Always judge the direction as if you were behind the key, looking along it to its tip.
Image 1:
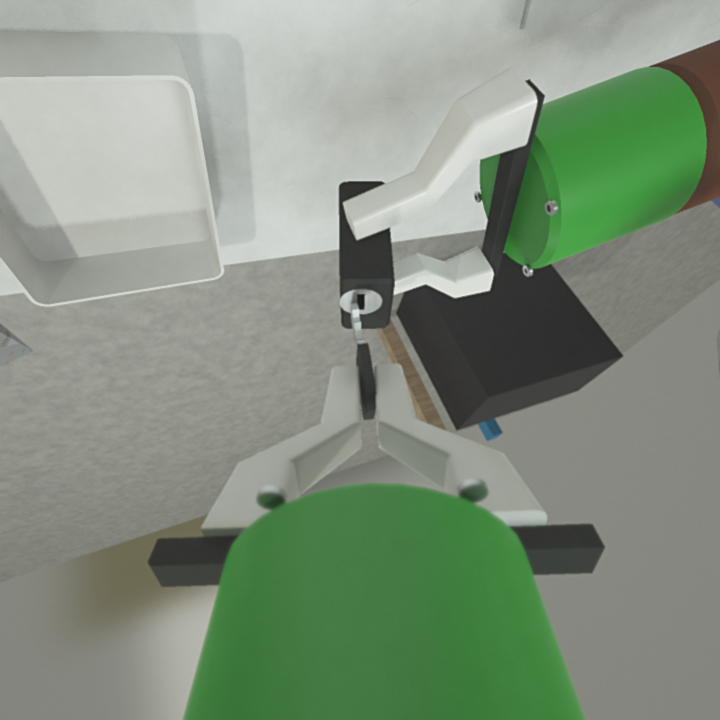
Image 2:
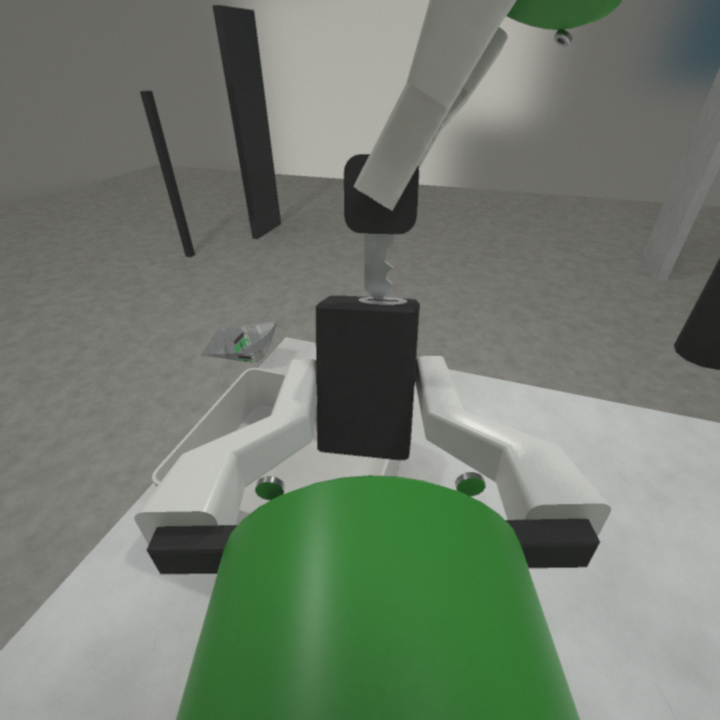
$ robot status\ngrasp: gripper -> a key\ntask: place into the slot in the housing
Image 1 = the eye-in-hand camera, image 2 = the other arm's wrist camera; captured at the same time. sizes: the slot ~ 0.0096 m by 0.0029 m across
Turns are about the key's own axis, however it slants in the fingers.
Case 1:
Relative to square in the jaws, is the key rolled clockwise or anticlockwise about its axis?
Clockwise
